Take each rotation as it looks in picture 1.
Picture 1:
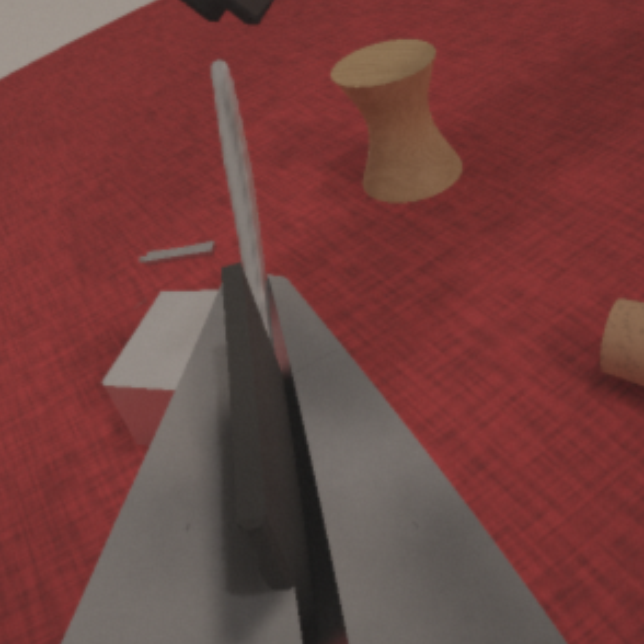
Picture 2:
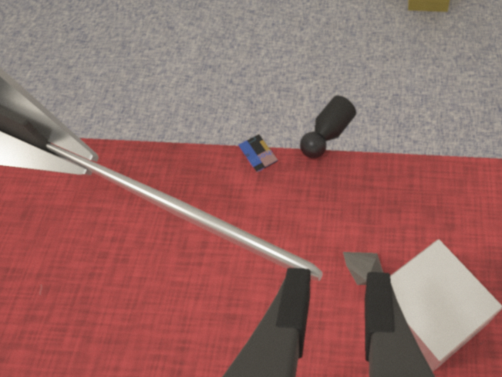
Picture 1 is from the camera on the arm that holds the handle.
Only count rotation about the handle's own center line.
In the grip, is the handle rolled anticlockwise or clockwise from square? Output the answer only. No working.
Anticlockwise
